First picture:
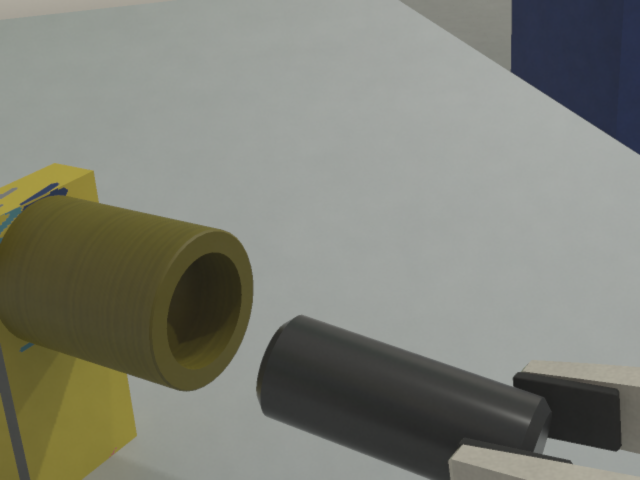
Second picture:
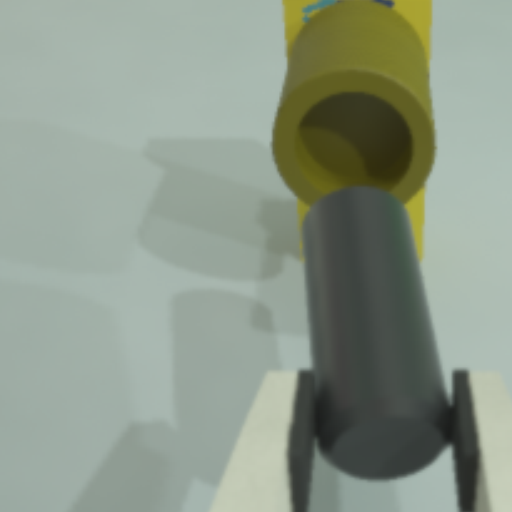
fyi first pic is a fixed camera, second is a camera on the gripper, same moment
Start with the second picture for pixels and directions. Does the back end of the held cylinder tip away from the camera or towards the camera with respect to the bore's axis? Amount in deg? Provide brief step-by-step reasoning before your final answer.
If it were straight, the held cylinder would be seen about 31° from end-on
It's seen about 40° from end-on
Its back end leans 40 - 31 = 9° away from the camera, so its tip points towards the camera
Answer: away, 9°

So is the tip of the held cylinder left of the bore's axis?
no

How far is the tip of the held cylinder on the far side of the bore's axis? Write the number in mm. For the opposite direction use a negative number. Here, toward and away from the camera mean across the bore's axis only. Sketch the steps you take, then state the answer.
The second picture: tip at (355, 223), bore at (354, 148)
The first picture: tip at (277, 362), bore at (205, 311)
Let g be the gap along the axis, d the offset away from the second picture's camera, and s the offset to the right in the second picture
s ≈ 1.0 mm
In the second picture it looks 13.8 mm out along the axis: 0.43 g + 0.9 d - 0.01 s = 13.8
In the first picture it looks 15.8 mm out along the axis: 0.81 g + 0.3 d + 0.5 s = 15.8
Solving: g = 16.0 mm, d = 7.7 mm
Answer: 7.7

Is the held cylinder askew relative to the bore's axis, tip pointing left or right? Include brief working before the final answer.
Tip at (355, 223)
50 mm back along its center line: (386, 440)
If it were straight, that would be at (346, 404)
The difference has a component of 42.9 px right
At about 6.89 px/mm, that's 42.9 / 6.89 = 6.2 mm
Its back end leans asin(6.2 / 50) = 7° that way, so its tip points left
Answer: left

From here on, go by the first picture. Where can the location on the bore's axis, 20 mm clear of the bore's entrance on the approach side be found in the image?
(290, 333)

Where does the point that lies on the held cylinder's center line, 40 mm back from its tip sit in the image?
(473, 433)

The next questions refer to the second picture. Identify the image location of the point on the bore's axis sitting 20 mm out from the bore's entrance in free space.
(351, 198)

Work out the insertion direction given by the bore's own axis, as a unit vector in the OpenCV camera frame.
[-0.01, -0.62, 0.78]

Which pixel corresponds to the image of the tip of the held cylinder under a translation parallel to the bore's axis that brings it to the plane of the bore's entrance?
(357, 183)

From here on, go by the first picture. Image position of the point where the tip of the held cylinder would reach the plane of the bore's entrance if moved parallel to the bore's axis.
(211, 343)

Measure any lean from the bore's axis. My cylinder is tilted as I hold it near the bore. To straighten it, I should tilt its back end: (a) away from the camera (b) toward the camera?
b

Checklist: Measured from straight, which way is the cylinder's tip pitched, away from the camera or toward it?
The tip is pitched 11° toward the camera.

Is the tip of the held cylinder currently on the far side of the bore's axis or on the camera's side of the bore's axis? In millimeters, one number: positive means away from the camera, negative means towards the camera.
5.0

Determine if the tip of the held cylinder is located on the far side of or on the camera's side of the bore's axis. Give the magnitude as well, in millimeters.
far side, 5.0 mm
